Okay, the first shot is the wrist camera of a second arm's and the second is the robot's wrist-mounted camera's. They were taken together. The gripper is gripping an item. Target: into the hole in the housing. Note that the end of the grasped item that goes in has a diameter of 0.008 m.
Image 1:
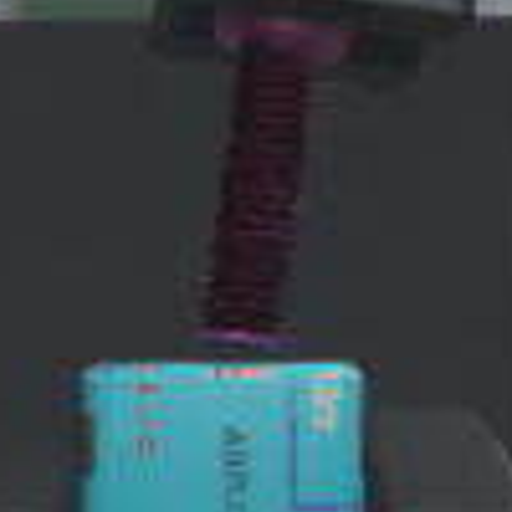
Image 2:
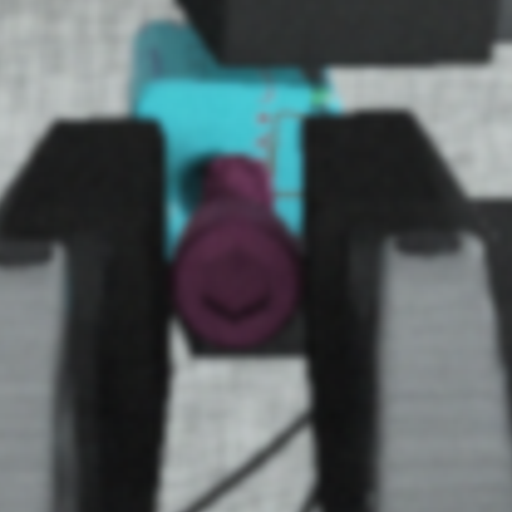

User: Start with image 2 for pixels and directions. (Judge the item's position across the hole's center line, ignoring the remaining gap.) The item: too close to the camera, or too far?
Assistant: Too close

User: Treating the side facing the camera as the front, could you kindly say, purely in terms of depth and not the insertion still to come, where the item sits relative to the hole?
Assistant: In front of it

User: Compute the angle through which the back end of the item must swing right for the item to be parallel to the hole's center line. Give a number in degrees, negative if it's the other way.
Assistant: 2.8

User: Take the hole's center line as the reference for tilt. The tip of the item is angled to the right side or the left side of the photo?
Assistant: It is angled to the right side.

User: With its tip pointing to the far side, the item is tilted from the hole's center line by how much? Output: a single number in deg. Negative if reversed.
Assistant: 8.7

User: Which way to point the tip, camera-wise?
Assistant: Toward the camera.

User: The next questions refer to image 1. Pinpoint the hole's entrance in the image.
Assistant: (210, 366)

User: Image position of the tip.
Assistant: (238, 343)

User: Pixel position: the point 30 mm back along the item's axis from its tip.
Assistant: (283, 19)

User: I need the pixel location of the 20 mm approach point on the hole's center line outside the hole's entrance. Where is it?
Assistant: (211, 145)

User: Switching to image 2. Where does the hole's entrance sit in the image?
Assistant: (213, 199)

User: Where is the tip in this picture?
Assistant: (238, 186)

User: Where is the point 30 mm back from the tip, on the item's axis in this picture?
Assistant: (236, 271)

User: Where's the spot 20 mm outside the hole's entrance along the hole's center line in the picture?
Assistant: (223, 281)

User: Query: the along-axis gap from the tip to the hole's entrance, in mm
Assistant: 2.0 mm

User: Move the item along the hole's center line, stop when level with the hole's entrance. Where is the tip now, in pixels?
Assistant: (237, 178)

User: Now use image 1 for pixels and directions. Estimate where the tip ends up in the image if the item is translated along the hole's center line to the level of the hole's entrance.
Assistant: (238, 366)
